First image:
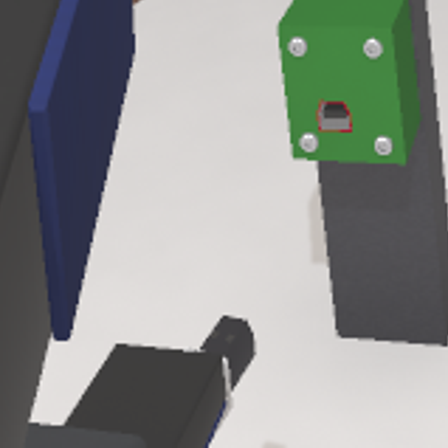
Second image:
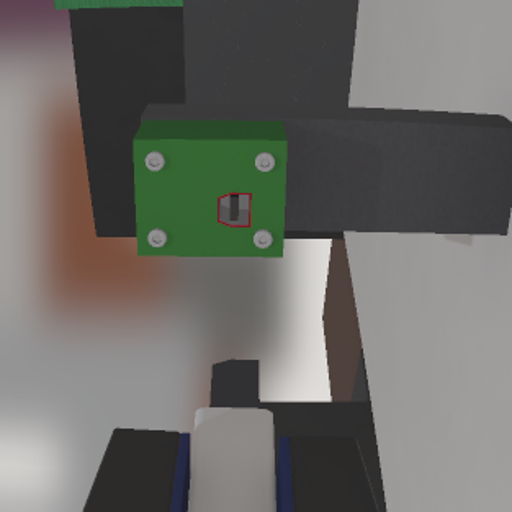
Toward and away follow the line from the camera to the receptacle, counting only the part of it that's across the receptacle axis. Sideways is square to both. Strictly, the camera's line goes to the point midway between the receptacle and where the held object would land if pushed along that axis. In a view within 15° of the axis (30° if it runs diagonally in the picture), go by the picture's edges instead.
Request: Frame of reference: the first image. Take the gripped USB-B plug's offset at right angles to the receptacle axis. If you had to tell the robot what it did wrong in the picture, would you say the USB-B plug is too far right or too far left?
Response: I'd say it's too far right.
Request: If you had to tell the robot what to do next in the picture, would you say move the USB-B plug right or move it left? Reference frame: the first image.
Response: I'd say move it left.
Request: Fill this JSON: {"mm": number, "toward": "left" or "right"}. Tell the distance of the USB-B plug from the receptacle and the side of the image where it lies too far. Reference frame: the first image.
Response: {"mm": 0.8, "toward": "right"}
